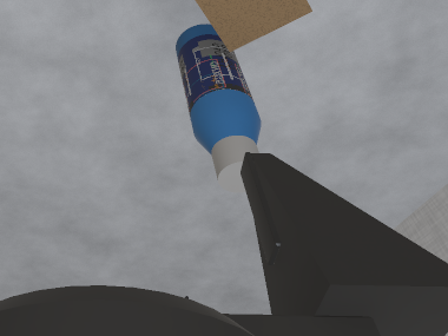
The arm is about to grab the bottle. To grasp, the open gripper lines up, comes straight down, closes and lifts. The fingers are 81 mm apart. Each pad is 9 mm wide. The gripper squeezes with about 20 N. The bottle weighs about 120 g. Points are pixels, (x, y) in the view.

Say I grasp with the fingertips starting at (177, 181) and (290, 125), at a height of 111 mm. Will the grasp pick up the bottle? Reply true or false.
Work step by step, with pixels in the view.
Way in: clear.
The fingers overlap it by 20 mm from their tips.
Width at the pads: 27 mm
Once gripped, the pads press on it head-on.
Weight: about 120 g
Center of mass: (216, 92), 2 mm horizontally from the middle of where it's gripped
The pads can hold that.
Answer: true
